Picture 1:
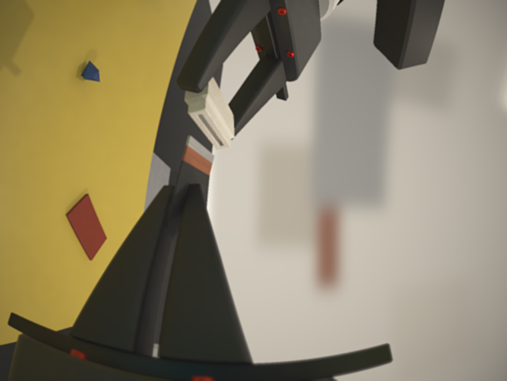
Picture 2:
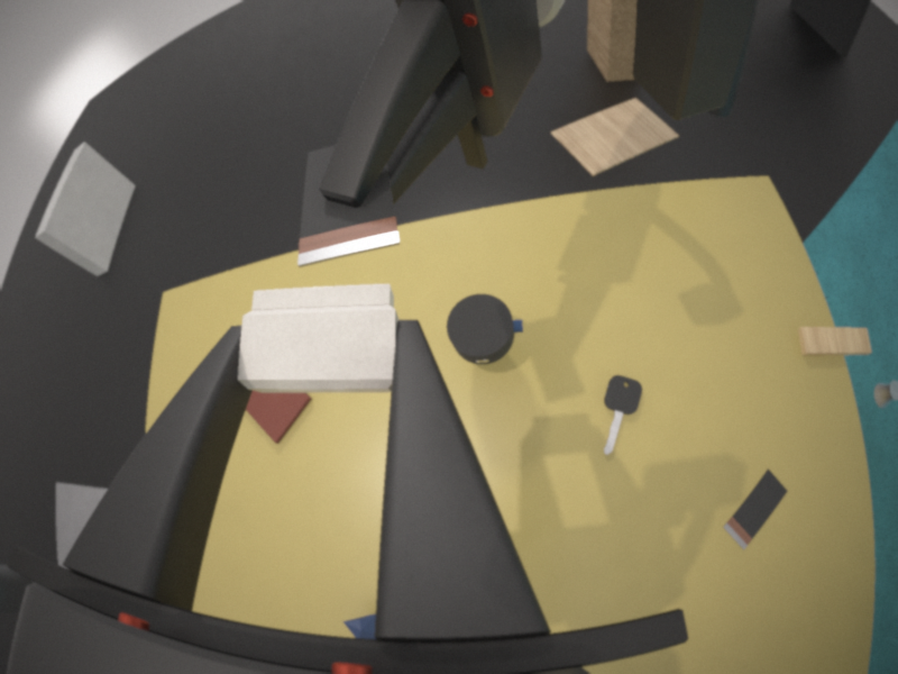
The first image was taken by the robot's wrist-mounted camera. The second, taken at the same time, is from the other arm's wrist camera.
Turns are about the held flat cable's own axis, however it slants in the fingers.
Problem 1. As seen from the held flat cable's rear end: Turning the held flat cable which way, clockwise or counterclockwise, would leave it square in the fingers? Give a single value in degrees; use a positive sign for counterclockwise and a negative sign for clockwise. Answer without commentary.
-11

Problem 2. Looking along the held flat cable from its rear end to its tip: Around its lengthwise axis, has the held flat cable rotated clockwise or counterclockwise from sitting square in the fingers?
counterclockwise

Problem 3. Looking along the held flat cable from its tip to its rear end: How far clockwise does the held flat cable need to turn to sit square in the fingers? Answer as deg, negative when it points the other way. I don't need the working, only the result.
-11
